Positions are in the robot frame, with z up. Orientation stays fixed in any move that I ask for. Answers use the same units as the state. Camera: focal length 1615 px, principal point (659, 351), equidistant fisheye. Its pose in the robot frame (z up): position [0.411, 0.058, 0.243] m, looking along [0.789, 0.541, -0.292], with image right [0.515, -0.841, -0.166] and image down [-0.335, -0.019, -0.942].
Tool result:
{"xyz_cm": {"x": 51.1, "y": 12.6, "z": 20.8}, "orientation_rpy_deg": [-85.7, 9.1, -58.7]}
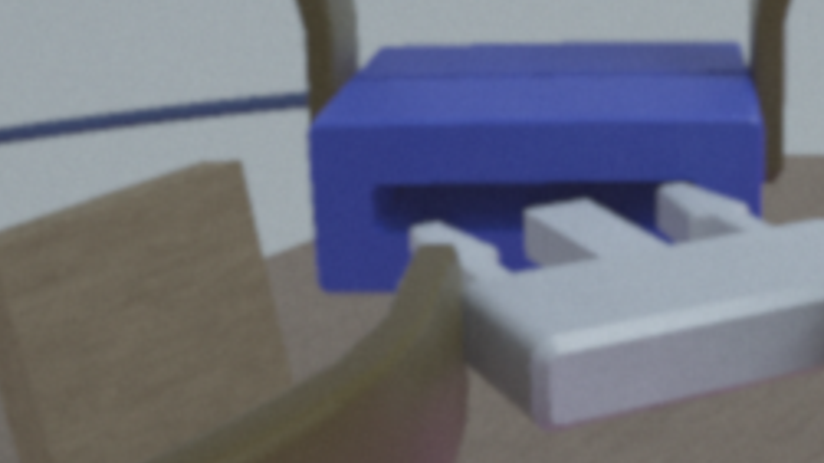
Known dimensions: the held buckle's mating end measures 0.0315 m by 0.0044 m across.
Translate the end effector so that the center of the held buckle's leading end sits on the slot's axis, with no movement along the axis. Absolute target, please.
{"x": 51.0, "y": 12.8, "z": 20.8}
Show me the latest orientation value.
[-85.7, 9.1, -58.7]
